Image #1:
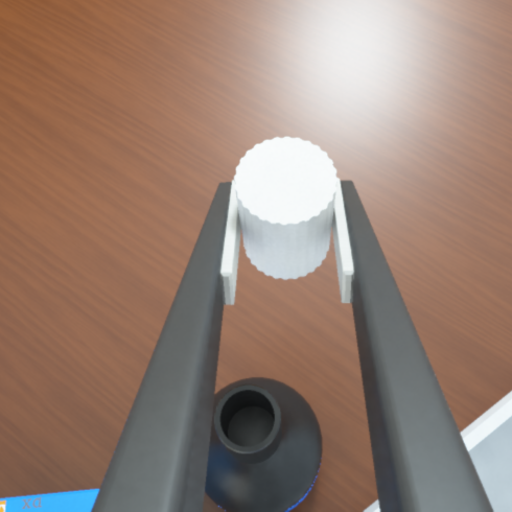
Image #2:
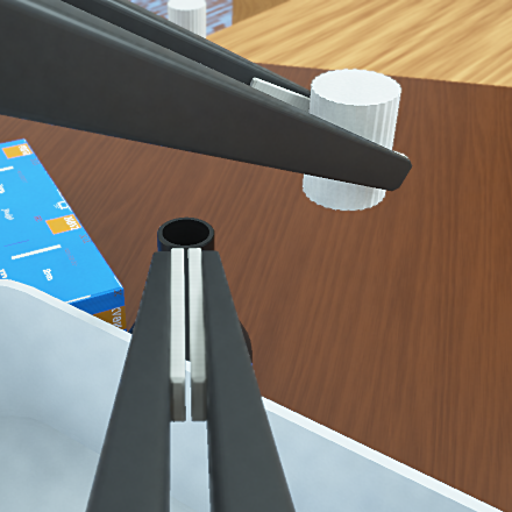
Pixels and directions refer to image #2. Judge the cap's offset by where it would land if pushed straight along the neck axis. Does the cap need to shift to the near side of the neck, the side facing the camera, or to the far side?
near
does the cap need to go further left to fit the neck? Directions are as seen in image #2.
yes
